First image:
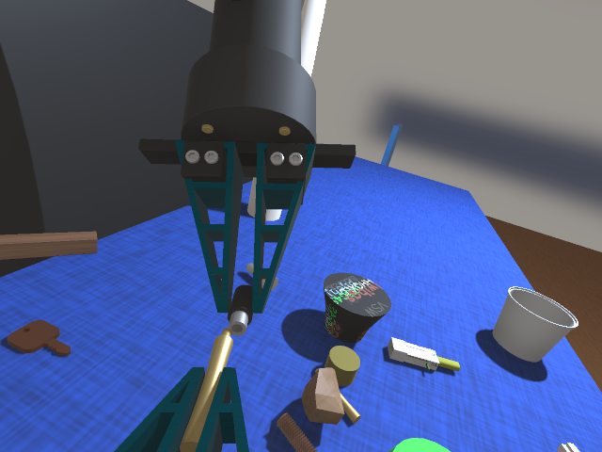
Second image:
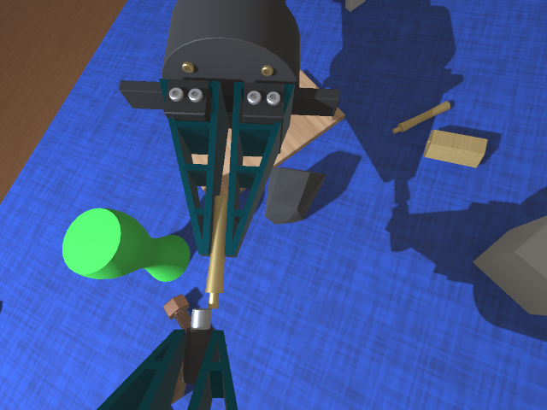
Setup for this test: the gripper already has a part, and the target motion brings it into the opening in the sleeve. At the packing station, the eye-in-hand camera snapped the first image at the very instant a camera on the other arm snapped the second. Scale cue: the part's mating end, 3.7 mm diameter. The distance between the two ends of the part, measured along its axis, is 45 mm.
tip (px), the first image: (227, 331)
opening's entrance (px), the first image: (237, 328)
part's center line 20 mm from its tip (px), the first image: (214, 373)
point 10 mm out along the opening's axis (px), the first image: (232, 347)
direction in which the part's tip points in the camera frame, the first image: [-0.01, -0.40, 0.92]
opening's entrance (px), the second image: (201, 309)
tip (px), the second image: (212, 308)
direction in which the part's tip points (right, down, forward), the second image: [-0.04, 0.96, -0.29]
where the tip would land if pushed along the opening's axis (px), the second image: (212, 309)
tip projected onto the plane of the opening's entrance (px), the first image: (227, 331)

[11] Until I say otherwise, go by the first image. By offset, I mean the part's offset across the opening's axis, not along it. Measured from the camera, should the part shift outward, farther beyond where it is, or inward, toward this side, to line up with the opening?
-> Inward

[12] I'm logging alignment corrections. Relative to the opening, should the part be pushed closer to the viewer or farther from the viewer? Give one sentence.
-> It should be pushed closer to the viewer.

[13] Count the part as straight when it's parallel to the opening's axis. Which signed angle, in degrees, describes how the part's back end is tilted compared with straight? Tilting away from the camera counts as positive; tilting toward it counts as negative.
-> +2.0°

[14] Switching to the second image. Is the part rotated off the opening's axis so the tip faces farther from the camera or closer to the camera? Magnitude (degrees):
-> 1.6 degrees closer

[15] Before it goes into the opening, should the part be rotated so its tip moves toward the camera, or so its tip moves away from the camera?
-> It should be rotated so its tip moves away from the camera.
